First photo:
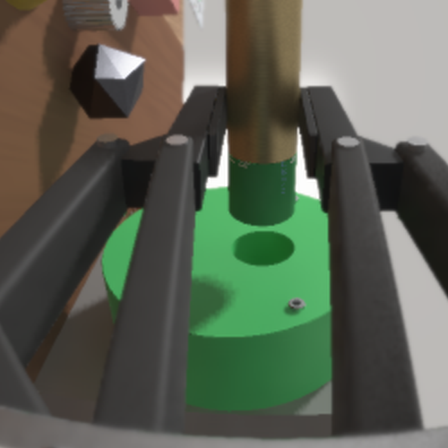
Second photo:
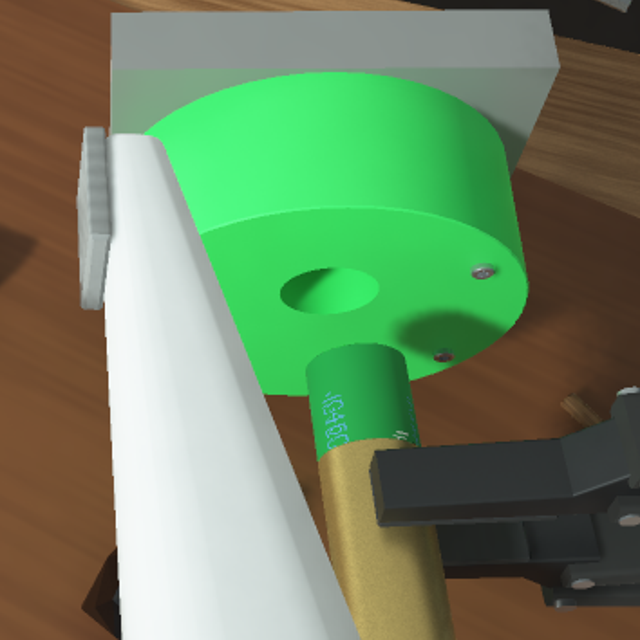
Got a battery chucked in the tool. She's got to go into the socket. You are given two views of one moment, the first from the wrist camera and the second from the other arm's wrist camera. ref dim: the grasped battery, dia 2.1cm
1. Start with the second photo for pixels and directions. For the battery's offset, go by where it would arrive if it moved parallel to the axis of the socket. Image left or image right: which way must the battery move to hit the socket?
Image left

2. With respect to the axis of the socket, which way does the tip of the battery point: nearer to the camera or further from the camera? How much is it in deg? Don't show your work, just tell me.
1 deg further

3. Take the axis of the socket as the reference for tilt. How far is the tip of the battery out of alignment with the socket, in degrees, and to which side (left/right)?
3 degrees, left
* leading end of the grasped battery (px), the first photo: (261, 208)
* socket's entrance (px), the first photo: (263, 247)
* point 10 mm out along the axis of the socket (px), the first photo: (262, 222)
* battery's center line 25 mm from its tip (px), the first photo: (262, 137)
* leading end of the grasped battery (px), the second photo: (355, 365)
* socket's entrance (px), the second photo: (329, 291)
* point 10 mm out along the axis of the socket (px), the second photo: (333, 332)
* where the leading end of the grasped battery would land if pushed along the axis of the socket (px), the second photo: (347, 291)
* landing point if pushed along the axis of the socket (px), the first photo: (262, 254)
